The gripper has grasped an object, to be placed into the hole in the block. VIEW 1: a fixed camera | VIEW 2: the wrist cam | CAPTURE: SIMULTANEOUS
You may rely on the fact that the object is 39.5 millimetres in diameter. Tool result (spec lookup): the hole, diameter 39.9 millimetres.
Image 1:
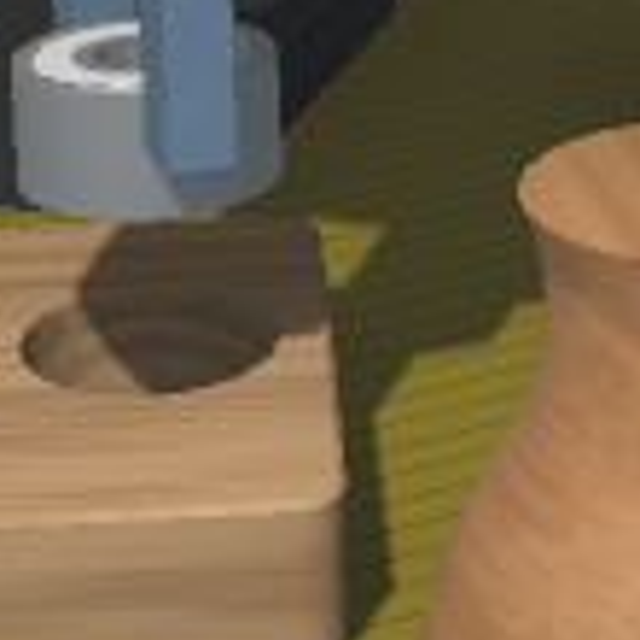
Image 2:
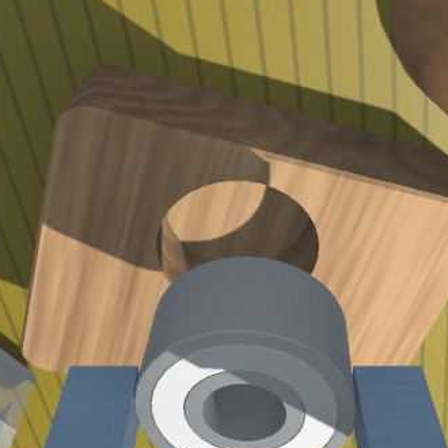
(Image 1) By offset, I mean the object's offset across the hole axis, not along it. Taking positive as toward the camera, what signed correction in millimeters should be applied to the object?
-2.6 mm
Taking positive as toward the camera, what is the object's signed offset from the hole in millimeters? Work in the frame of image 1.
+2.6 mm
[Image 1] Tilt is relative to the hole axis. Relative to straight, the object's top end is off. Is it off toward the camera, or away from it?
away
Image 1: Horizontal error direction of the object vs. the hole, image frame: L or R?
R
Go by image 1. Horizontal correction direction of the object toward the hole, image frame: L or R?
L
